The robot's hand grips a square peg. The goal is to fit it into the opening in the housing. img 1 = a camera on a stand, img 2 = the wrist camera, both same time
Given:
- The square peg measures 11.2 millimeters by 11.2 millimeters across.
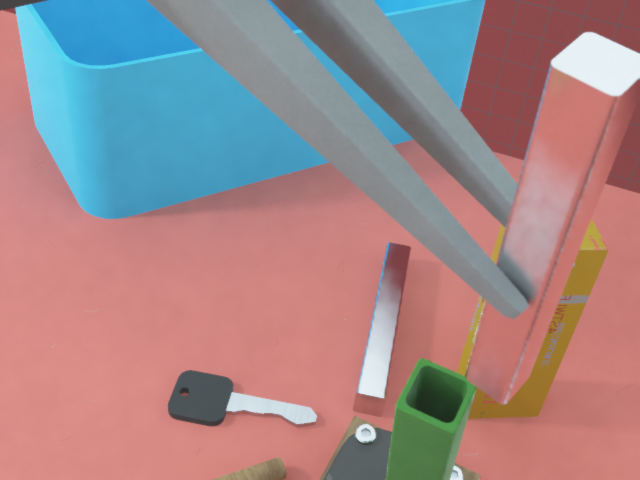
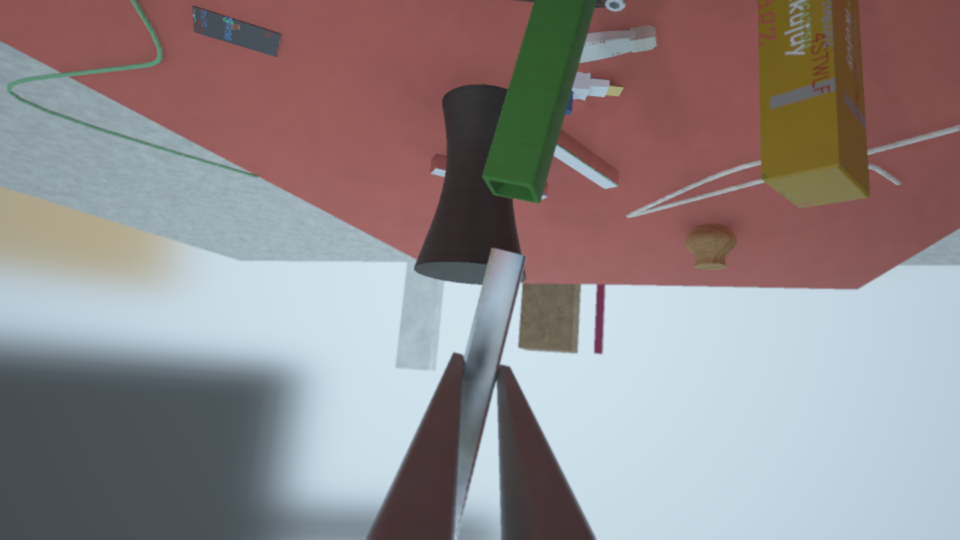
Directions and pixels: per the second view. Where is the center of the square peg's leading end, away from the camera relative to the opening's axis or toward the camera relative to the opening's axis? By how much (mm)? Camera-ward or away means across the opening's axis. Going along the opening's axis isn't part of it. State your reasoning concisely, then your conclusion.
The second view: tip at (508, 255), opening at (511, 191)
The first view: tip at (497, 375), opening at (437, 393)
Let g be the gap along the axis, d the offset away from the second view's camera, and s the offset to the right in the second view
s ≈ 4.5 mm
In the second view it looks 19.6 mm out along the axis: 0.96 g + 0.29 d = 19.6
In the first view it looks 12.3 mm across the axis (right is positive): 0.89 d + 0.46 s = 12.3
Solving: g = 16.9 mm, d = 11.5 mm
=> Away, 11.5 mm

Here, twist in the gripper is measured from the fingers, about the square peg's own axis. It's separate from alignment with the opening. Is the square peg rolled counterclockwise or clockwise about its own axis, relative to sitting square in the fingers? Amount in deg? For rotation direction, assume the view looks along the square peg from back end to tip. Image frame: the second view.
Counterclockwise, 5°

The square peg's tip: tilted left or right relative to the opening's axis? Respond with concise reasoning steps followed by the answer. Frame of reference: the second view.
Tip at (508, 255)
50 mm back along its center line: (468, 412)
If it were straight, that would be at (464, 410)
The difference has a component of 4.8 px right
At about 3.29 px/mm, that's 4.8 / 3.29 = 1.5 mm
Its back end leans asin(1.5 / 50) = 2° that way, so its tip points left
=> Left

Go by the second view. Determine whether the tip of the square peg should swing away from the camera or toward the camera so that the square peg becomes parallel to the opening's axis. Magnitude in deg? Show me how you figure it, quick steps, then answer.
If it were straight, the square peg would be seen about 80° from end-on
It's seen about 79° from end-on
Its back end leans 80 - 79 = 1° toward the camera, so its tip points away from the camera
=> Toward, 1°

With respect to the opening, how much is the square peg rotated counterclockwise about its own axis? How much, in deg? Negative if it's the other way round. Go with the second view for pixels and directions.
-15
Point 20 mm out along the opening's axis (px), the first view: (446, 351)
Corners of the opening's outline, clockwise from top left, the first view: (423, 363), (471, 383), (451, 426), (402, 403)
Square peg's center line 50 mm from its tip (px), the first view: (545, 230)
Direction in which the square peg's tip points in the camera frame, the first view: [-0.01, 0.65, 0.76]
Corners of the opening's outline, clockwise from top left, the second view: (487, 179), (528, 187), (535, 202), (496, 194)
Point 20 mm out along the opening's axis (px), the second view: (493, 253)
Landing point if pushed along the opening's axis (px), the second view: (522, 205)
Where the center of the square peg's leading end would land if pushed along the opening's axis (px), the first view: (486, 410)

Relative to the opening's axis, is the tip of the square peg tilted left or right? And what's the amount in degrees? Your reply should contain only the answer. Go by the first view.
0°

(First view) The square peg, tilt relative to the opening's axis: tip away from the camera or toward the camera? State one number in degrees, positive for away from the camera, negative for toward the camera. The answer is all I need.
-2
